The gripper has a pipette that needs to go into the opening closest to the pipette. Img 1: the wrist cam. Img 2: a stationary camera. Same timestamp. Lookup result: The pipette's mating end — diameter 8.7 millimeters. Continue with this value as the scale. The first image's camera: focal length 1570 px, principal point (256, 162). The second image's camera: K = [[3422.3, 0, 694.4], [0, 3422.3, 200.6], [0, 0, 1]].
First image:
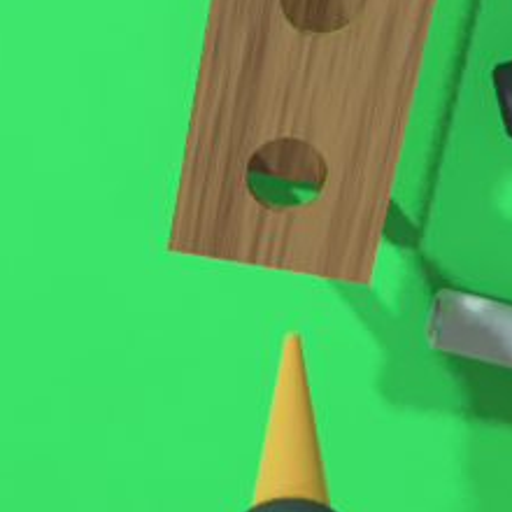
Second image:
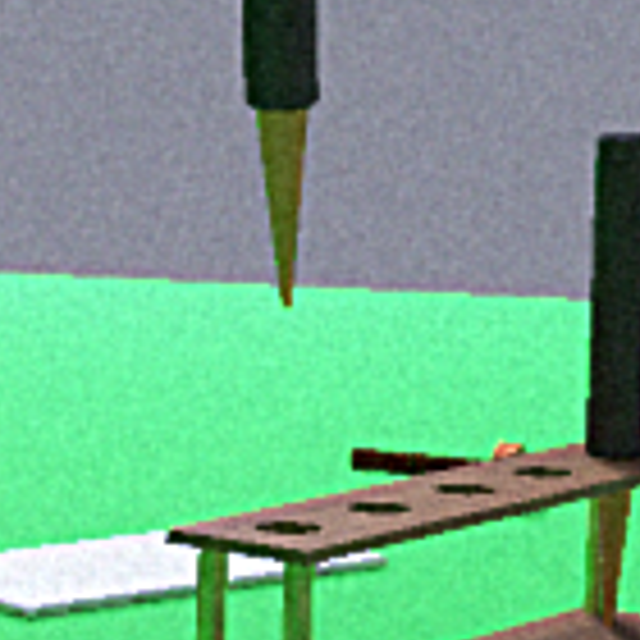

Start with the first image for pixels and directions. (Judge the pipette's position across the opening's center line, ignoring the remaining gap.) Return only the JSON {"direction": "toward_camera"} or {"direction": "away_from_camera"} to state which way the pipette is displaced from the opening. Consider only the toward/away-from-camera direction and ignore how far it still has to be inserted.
{"direction": "away_from_camera"}
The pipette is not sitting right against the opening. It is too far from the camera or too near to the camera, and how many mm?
Too far from the camera, by 4.8 mm.
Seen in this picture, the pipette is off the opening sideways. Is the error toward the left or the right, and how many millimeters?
Toward the right, 0.8 mm
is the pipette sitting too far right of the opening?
yes
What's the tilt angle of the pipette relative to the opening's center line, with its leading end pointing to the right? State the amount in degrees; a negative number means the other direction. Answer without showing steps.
0
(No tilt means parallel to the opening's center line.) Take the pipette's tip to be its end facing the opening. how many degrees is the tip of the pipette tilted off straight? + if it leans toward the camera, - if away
+6°
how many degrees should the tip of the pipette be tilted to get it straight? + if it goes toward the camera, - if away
-6°
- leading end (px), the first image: (292, 339)
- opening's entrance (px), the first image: (286, 176)
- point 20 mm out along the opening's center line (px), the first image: (286, 238)
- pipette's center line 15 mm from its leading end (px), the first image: (292, 420)
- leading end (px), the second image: (286, 308)
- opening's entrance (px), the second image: (288, 528)
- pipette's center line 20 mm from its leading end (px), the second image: (283, 186)
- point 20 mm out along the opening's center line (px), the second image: (292, 407)
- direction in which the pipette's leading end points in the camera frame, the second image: [0.00, 0.98, 0.19]
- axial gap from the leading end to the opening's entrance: 36.9 mm
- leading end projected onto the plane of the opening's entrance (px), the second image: (279, 532)
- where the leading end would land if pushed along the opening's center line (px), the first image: (292, 208)
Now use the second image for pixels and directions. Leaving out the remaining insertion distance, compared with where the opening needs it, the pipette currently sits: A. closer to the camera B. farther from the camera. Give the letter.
A
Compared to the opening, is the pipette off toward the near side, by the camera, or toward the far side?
Toward the near side, 4.6 mm.
